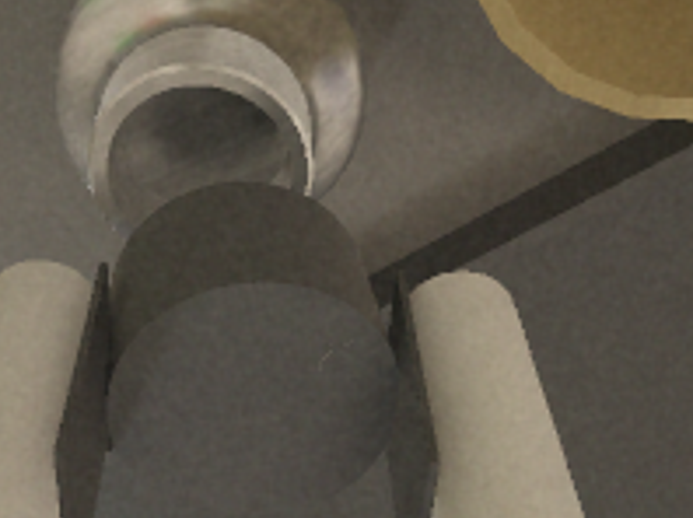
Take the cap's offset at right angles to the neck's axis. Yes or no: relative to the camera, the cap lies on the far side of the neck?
Yes
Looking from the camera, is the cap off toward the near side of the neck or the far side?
Far side
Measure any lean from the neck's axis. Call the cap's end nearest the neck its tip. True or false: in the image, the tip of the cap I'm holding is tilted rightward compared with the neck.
False
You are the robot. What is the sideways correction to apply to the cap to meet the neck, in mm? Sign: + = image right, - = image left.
-5.8 mm
